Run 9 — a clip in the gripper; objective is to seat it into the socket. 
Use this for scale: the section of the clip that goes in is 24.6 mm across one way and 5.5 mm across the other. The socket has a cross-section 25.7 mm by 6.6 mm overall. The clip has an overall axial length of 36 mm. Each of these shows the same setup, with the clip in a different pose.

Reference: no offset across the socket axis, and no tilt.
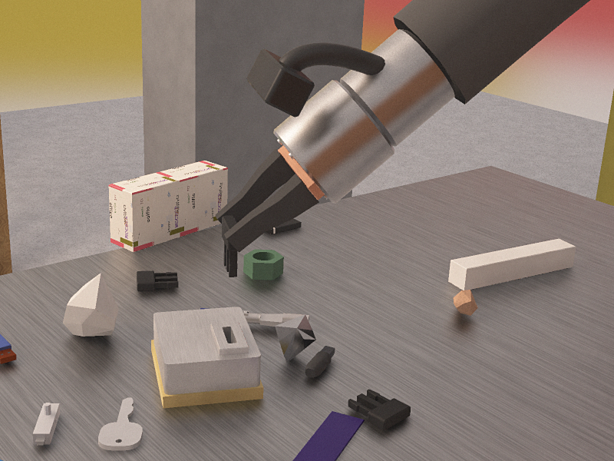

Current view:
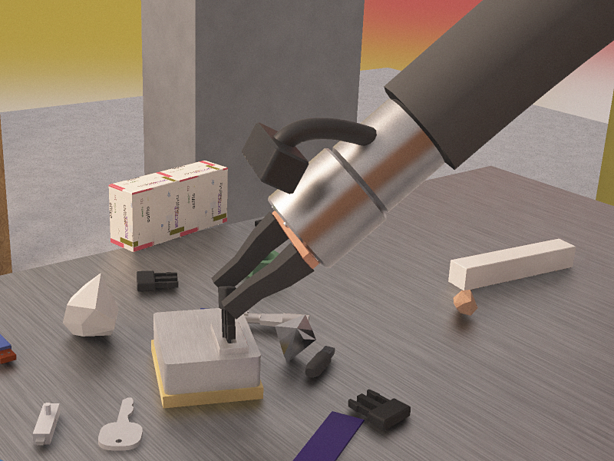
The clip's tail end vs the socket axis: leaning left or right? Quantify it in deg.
Left, 3°
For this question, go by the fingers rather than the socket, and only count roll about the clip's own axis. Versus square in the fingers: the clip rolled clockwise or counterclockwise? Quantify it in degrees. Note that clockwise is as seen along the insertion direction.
0°
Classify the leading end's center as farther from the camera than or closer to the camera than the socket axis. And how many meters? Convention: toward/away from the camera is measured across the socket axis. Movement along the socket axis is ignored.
Closer, 0.0138 m
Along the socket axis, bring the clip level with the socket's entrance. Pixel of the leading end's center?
(228, 344)

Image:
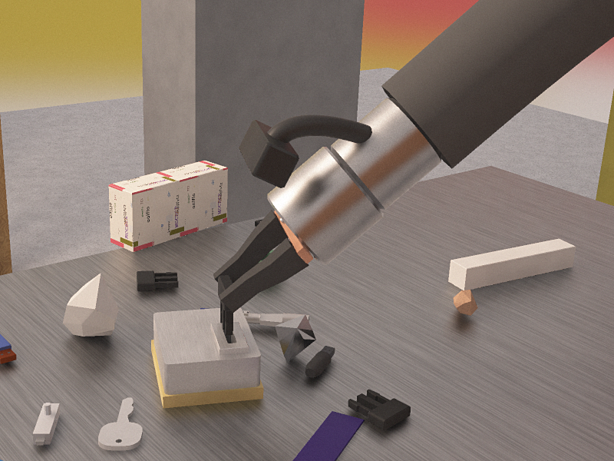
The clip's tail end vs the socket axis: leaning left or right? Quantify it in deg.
0°
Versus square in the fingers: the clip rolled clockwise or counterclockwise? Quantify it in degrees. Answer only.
Counterclockwise, 3°
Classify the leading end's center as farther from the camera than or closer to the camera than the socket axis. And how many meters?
Farther, 0.0099 m
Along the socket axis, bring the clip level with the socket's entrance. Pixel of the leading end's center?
(226, 328)

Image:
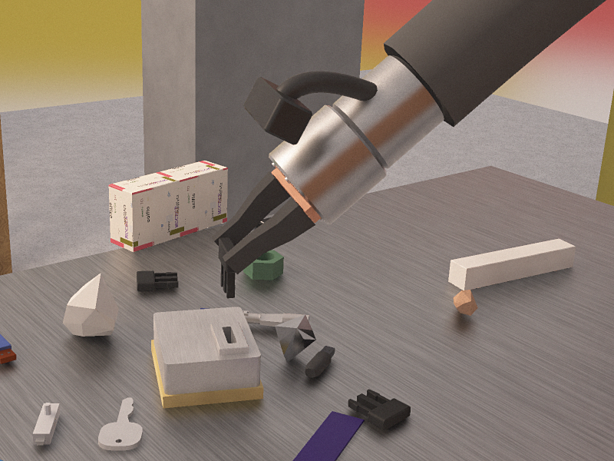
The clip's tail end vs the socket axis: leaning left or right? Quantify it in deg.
0°
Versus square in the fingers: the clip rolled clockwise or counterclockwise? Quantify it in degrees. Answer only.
0°
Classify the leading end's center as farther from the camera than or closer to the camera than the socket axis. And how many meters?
Farther, 0.0085 m
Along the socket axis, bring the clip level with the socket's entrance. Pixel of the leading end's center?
(227, 329)

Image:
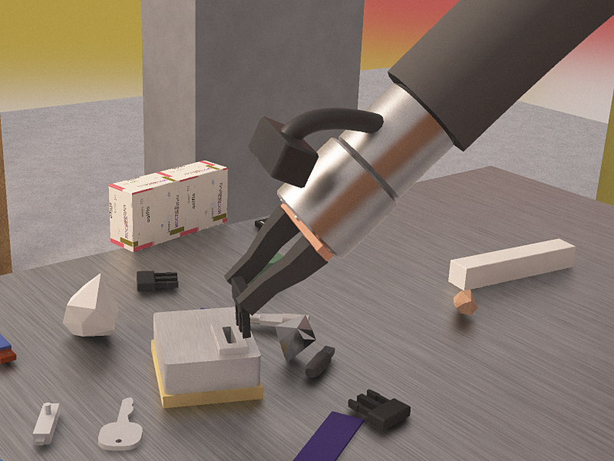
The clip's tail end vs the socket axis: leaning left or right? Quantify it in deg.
Left, 3°
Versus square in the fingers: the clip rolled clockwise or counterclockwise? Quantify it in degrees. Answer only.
0°
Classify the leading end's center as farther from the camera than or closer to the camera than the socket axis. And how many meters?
Closer, 0.0089 m
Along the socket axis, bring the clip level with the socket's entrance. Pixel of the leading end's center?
(243, 340)

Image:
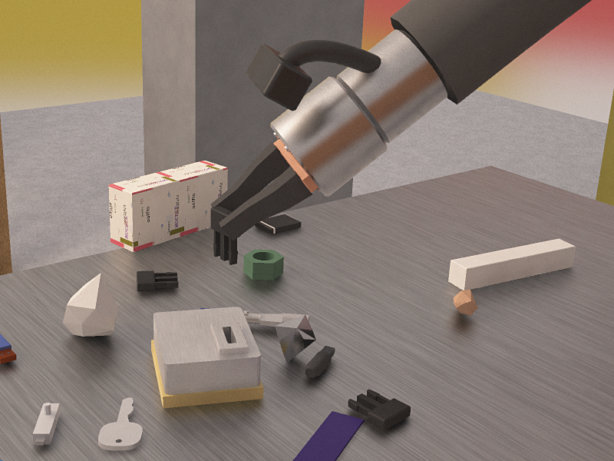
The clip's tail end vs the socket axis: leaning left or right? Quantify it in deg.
0°
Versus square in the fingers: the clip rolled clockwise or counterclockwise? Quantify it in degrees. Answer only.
Counterclockwise, 24°
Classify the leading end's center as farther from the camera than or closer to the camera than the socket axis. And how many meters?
Farther, 0.0170 m
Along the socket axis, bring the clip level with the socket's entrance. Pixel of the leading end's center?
(224, 323)

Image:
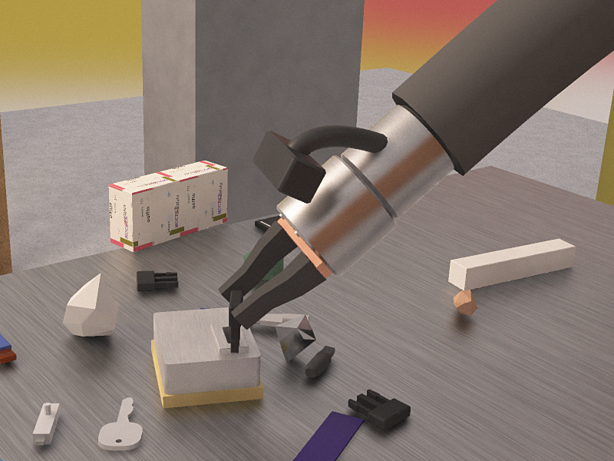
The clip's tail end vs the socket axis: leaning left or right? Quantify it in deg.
0°
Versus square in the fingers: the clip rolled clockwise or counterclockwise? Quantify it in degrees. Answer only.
Clockwise, 17°
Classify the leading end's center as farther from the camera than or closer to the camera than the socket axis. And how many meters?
Closer, 0.0162 m
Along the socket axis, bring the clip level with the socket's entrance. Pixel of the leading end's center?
(235, 345)

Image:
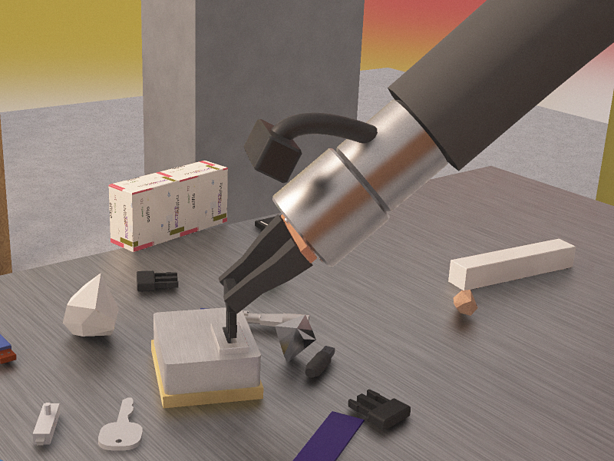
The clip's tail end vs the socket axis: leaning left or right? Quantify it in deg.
Left, 1°
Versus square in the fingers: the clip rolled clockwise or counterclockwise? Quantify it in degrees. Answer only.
0°
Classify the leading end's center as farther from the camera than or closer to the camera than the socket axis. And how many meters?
Farther, 0.0023 m
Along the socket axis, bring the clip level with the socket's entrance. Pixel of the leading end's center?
(231, 333)
